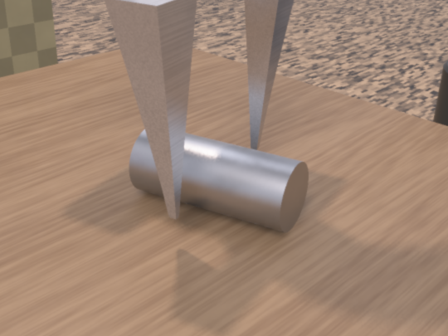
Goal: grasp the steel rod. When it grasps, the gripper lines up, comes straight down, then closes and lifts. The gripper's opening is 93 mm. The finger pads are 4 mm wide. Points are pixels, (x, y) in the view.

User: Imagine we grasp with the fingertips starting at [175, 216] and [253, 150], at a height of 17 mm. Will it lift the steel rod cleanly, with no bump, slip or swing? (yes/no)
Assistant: yes
